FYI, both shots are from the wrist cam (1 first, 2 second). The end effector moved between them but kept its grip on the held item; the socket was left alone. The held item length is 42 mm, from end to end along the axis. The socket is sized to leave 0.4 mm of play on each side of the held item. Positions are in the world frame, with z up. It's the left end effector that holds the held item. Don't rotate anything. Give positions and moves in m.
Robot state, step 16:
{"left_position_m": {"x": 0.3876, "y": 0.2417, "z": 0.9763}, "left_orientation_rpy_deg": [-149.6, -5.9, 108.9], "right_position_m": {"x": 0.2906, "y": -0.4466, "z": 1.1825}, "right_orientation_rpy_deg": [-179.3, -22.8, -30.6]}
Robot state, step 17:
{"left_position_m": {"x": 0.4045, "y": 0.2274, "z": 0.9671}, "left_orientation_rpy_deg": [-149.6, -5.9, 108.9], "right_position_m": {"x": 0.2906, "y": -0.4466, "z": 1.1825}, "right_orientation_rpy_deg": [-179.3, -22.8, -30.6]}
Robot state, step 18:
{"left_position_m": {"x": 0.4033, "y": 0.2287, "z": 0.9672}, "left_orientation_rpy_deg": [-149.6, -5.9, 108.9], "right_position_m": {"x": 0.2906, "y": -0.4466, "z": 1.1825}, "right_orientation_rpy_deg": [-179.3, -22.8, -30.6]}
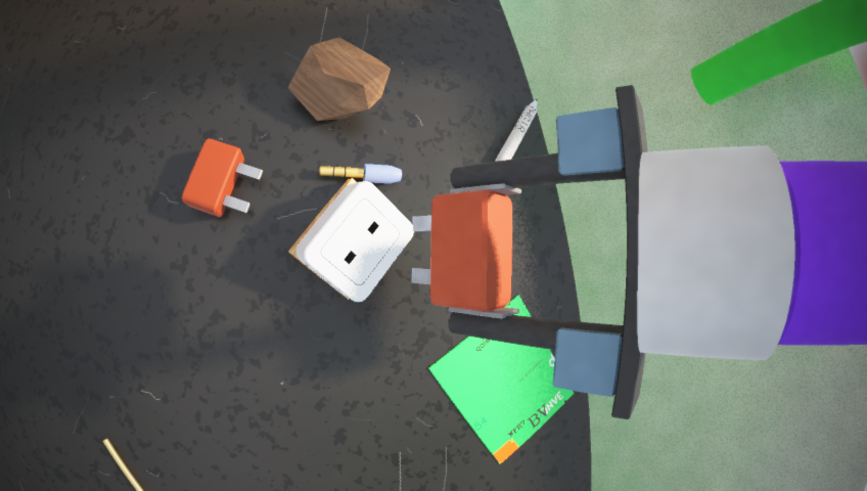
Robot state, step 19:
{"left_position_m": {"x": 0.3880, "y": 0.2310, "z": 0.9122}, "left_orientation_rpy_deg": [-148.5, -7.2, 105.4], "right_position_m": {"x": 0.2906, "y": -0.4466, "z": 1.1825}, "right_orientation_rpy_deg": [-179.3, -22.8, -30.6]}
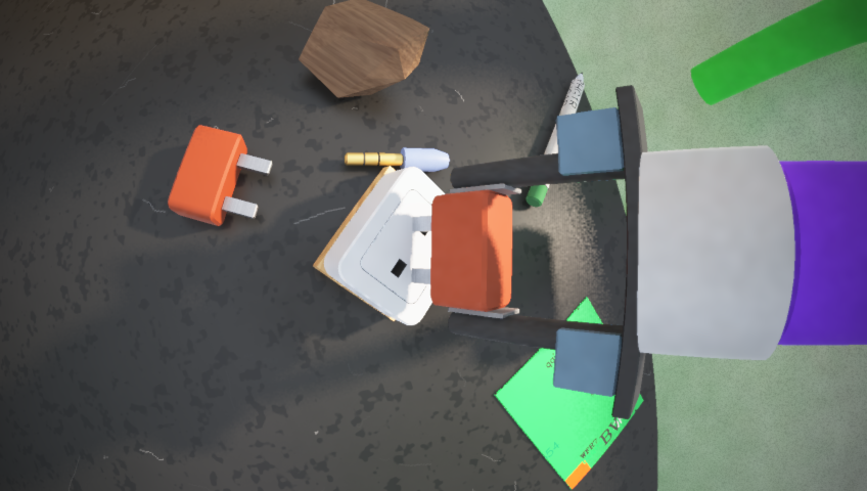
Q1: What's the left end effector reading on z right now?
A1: 0.9122
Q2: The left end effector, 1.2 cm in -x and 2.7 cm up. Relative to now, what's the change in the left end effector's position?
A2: {"x": -0.0120, "y": 0.0000, "z": 0.0270}
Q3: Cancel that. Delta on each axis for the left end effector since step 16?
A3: {"x": 0.0004, "y": -0.0107, "z": -0.0641}
